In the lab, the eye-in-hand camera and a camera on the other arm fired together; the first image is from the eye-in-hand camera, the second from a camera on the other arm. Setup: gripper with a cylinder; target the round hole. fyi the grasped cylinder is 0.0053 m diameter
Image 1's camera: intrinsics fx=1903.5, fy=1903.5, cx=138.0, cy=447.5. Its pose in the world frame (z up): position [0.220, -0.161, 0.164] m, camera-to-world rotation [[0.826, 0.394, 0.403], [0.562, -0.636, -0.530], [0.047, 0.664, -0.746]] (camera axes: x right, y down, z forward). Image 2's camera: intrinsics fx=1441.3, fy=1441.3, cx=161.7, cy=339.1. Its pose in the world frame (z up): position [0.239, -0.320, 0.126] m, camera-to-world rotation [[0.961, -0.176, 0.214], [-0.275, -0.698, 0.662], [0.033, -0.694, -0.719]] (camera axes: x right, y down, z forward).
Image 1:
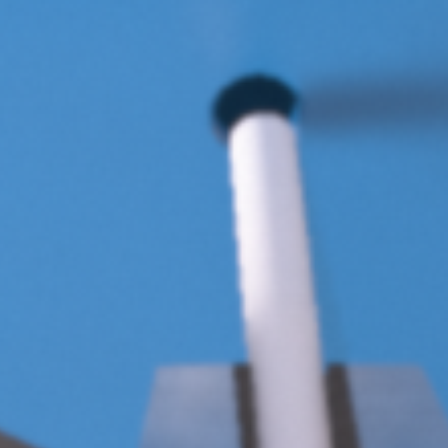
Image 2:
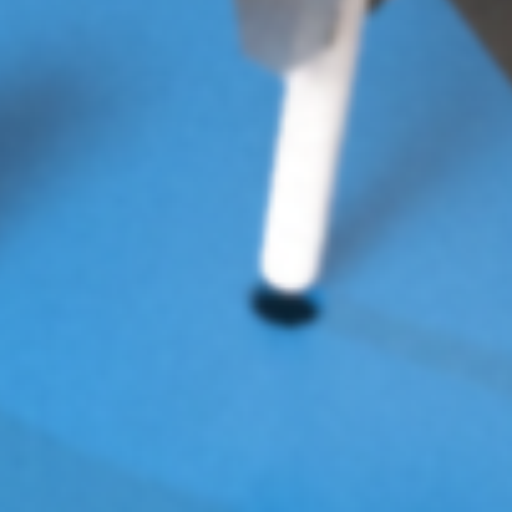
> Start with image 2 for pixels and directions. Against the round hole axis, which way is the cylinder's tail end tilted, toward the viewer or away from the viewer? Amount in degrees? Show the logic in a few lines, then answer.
Tip at (291, 267)
20 mm back along its center line: (315, 112)
If it were straight, that would be at (313, 104)
The difference has a component of 7.1 px toward the viewer
At about 6.72 px/mm, that's 7.1 / 6.72 = 1.1 mm
Its tail end leans asin(1.1 / 20) = 3° that way, so its tip points away from the viewer
Answer: 3 degrees toward
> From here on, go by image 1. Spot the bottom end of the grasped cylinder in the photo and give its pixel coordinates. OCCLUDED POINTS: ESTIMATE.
(263, 141)
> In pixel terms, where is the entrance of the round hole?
(257, 114)
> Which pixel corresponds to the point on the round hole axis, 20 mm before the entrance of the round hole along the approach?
(281, 251)
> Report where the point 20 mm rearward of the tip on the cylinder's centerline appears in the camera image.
(278, 293)
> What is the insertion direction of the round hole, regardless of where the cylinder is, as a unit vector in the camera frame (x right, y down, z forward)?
[-0.05, -0.66, 0.75]
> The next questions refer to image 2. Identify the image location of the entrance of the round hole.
(287, 299)
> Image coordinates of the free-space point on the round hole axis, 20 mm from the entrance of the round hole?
(307, 144)
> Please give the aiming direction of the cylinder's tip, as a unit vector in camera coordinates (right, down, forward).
[-0.04, 0.65, 0.76]
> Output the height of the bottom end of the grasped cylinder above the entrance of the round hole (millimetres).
4.4
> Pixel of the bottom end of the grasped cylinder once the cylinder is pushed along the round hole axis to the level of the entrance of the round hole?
(287, 298)
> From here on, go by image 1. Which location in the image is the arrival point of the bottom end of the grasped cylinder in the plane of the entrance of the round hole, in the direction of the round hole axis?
(258, 113)
